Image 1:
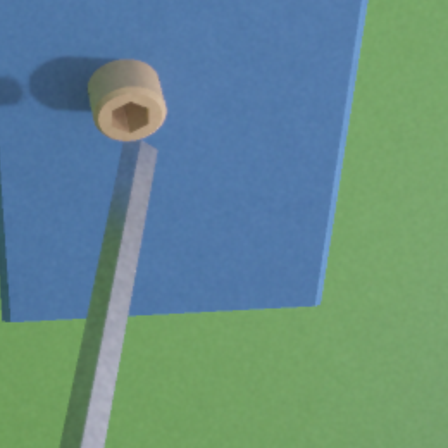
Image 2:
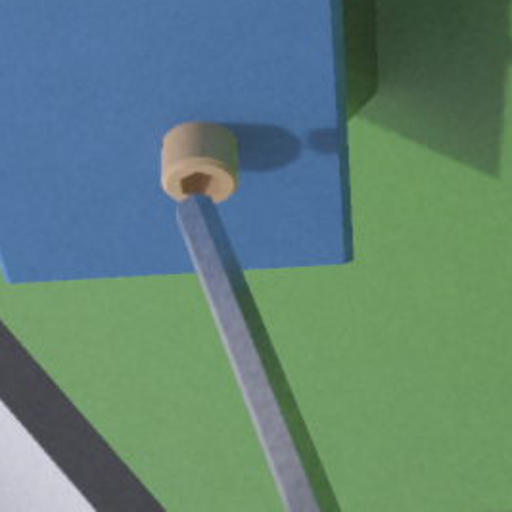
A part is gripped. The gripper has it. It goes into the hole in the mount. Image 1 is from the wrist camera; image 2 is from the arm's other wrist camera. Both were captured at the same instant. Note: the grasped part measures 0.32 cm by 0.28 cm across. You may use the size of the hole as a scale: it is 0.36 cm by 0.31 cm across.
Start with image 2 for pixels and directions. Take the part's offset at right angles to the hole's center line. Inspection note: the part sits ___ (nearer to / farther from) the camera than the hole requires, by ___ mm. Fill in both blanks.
Nearer to, 1 mm

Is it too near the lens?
Yes

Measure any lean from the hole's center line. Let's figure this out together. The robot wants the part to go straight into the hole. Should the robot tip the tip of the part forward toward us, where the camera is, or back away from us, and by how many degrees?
Forward toward us, 9 degrees.

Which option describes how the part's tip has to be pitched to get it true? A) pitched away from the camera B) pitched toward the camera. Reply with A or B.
B

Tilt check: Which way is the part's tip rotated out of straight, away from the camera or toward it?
The tip is rotated 9° away from the camera.

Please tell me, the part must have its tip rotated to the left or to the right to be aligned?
To the right.
